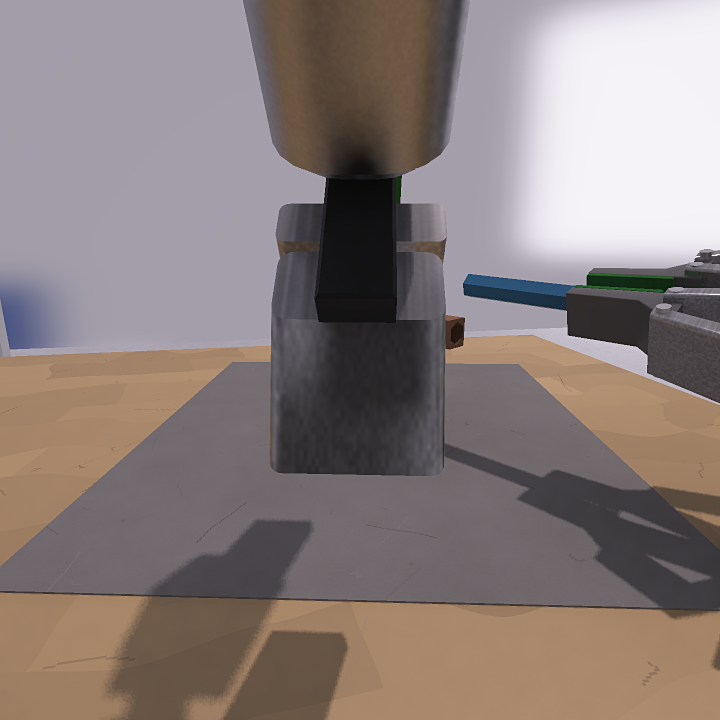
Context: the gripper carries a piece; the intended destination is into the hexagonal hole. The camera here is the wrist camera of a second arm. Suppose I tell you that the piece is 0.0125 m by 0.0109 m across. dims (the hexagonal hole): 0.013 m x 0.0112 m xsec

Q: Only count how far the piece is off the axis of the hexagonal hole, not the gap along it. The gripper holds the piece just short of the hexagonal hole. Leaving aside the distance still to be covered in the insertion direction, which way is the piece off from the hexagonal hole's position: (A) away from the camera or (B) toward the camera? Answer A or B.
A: B

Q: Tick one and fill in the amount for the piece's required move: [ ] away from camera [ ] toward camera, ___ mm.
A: Away from camera, 5.9 mm

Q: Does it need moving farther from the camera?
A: Yes.

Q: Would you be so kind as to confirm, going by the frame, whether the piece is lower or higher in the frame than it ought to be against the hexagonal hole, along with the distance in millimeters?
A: Higher, 25.5 mm

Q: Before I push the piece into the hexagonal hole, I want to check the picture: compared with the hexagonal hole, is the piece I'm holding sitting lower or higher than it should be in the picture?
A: higher

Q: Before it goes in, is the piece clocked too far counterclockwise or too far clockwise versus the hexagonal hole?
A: counterclockwise

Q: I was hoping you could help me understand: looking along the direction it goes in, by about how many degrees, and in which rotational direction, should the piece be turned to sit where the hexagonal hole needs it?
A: 17° clockwise

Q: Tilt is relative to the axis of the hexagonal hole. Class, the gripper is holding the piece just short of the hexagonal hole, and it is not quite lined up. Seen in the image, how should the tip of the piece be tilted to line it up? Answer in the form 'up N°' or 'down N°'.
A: down 2°

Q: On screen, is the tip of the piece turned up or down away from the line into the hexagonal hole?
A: up
